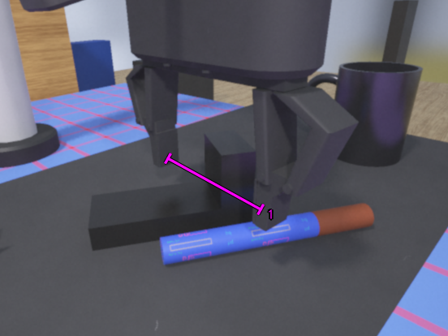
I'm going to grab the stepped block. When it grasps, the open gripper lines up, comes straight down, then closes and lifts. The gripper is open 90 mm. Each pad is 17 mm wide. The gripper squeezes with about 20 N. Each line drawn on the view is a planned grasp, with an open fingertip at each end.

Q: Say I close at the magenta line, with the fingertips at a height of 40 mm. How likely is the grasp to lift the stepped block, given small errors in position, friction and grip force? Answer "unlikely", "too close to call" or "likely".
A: unlikely
